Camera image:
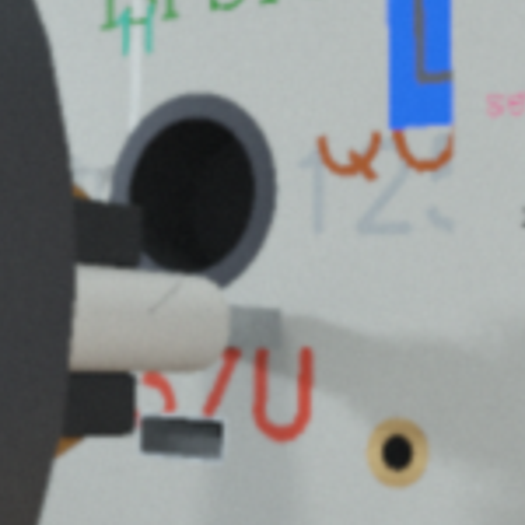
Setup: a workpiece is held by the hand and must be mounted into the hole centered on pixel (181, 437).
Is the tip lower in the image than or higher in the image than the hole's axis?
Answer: higher

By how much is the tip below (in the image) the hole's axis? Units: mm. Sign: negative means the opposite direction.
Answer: -12.8
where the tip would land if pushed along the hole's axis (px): (244, 328)
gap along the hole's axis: 1.3 mm
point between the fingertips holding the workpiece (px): (90, 320)

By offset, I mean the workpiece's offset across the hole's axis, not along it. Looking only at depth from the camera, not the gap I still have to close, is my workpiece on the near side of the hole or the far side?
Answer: It's on the near side.

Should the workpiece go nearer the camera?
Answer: No

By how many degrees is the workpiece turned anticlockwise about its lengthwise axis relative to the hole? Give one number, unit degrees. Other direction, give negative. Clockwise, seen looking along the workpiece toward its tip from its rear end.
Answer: 0
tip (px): (238, 328)

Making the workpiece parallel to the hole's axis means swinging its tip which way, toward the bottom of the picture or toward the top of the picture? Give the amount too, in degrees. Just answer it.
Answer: 0 degrees

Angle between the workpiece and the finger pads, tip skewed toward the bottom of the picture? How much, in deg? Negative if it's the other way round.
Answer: 0
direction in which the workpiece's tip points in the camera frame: [0.69, 0.07, 0.72]
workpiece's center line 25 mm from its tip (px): (97, 320)
